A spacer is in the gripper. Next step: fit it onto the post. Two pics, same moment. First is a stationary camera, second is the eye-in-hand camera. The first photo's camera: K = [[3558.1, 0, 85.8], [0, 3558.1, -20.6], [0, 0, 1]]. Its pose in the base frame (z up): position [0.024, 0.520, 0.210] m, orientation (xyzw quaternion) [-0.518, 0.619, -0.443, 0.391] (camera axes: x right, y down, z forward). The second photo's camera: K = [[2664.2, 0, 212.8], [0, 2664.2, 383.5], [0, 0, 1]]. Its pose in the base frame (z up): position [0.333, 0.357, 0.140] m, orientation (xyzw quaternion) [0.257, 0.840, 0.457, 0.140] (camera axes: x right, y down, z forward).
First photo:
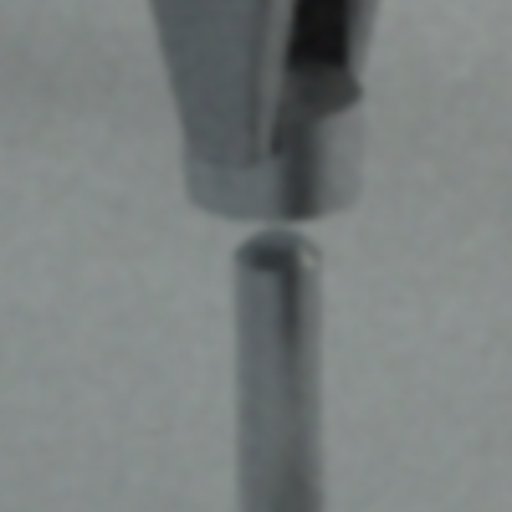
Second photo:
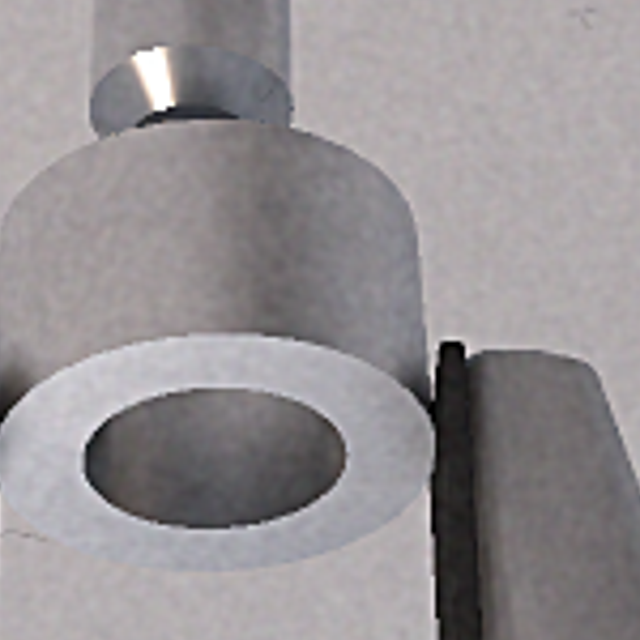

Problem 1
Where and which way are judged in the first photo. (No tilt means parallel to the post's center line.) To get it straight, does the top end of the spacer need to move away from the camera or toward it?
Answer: Away
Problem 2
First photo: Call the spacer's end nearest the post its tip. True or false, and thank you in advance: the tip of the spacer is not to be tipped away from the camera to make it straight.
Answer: True
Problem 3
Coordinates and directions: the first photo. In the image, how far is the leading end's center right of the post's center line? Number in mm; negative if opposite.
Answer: -1
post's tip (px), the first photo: [277, 238]
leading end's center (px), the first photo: [272, 189]
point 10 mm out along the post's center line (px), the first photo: [277, 155]
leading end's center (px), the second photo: [207, 249]
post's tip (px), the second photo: [190, 143]
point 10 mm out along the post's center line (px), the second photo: [190, 311]
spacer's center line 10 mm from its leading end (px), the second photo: [213, 423]
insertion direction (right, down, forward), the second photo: [0.00, -0.84, 0.54]
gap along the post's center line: 6 mm
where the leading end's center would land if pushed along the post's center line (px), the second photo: [207, 146]
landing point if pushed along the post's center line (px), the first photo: [273, 240]
